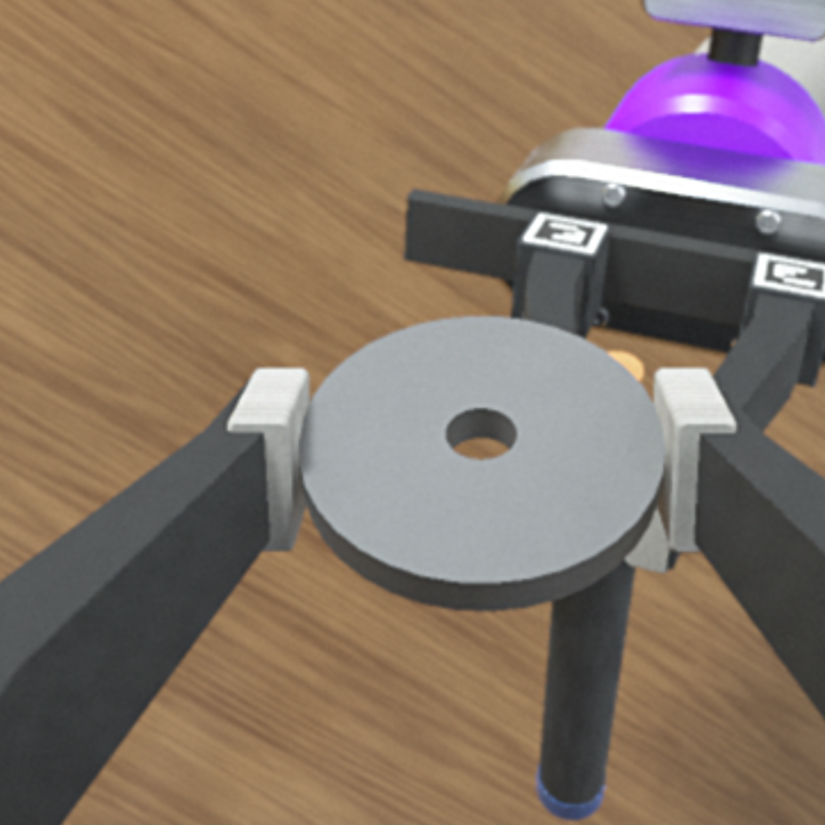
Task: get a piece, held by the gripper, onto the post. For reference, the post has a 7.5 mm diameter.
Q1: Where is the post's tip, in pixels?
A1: [617, 369]
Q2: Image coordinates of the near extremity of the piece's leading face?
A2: [461, 612]
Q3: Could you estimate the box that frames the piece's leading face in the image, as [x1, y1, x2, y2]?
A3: [302, 346, 660, 612]
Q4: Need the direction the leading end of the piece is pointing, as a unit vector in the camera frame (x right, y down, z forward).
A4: [0.01, 0.79, 0.62]
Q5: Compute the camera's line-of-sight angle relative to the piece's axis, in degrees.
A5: 43°
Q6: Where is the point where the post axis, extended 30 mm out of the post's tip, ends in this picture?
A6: [636, 198]
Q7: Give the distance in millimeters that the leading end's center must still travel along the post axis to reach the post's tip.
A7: 11.1 mm
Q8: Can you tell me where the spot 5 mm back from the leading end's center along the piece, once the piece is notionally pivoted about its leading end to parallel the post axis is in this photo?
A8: [481, 434]
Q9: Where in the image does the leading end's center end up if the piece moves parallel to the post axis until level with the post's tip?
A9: [480, 523]
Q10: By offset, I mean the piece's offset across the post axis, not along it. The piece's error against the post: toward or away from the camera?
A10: Toward
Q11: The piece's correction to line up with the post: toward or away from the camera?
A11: Away
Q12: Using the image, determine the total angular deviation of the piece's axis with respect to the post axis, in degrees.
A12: 1°
